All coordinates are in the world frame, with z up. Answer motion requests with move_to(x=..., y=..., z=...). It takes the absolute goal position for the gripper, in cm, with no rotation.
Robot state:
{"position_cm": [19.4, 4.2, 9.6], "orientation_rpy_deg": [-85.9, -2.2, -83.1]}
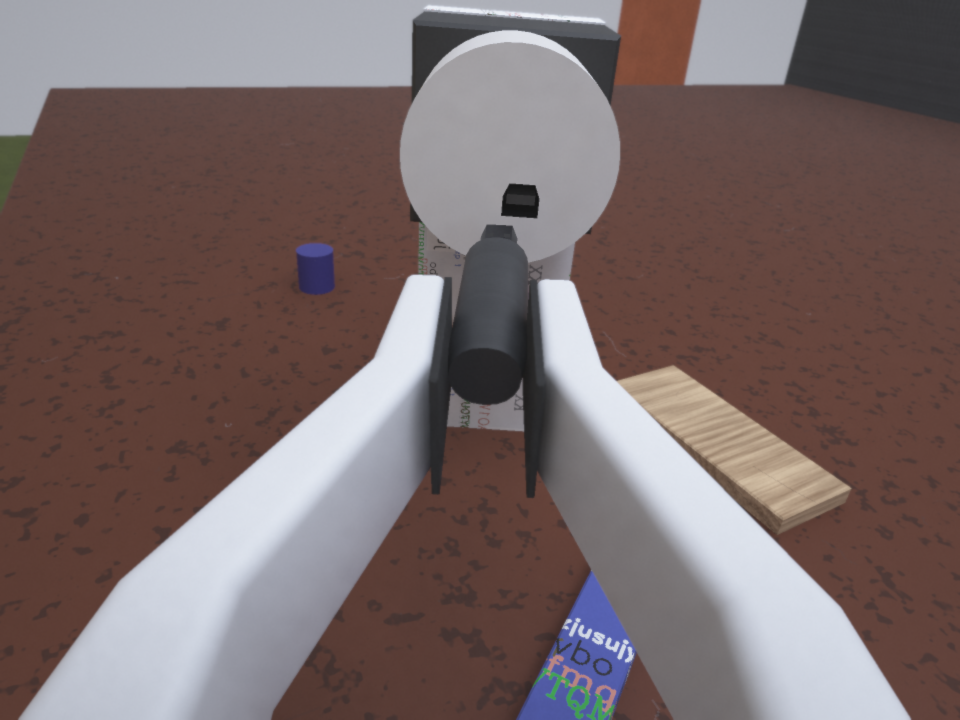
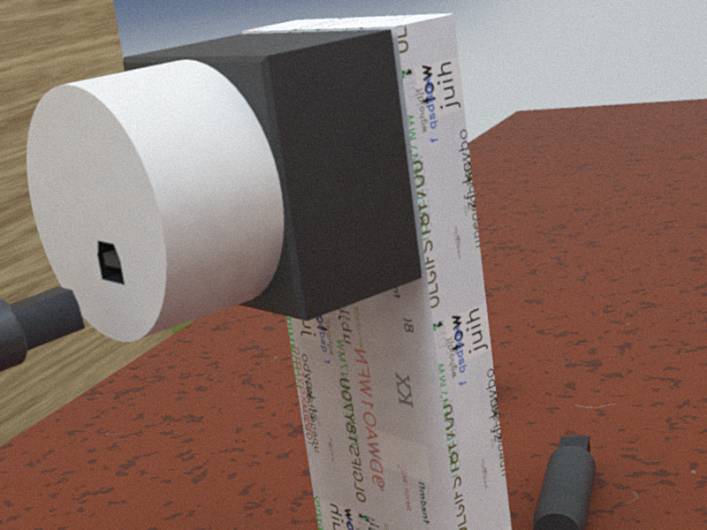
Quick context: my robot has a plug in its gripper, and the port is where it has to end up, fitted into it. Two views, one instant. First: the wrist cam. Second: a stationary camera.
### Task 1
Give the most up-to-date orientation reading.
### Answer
[-85.9, -2.2, -83.1]
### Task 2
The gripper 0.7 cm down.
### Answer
move_to(x=19.4, y=4.2, z=8.9)
